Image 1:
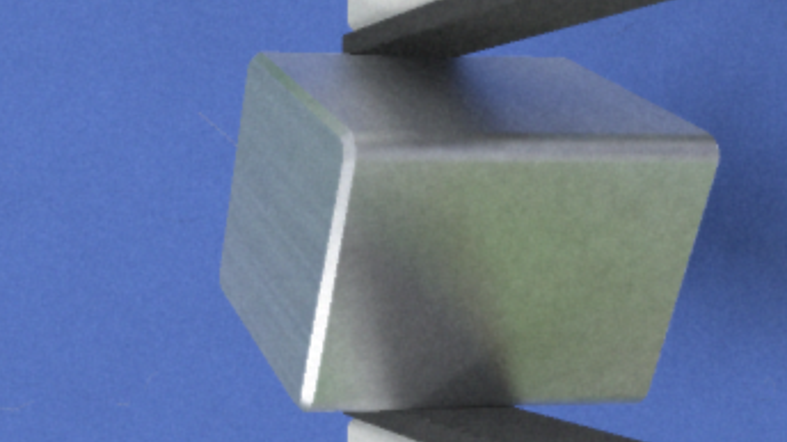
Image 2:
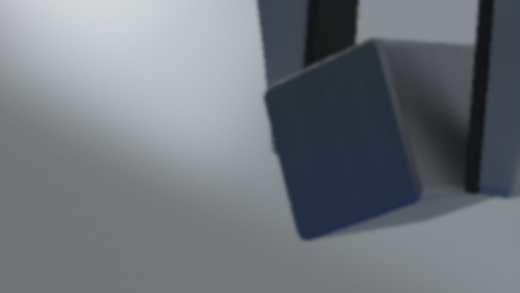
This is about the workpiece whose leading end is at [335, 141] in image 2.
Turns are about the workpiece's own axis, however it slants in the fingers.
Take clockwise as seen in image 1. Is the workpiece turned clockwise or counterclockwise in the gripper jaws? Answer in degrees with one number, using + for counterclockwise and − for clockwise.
-23.9

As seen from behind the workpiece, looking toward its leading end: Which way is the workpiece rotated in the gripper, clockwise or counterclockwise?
clockwise
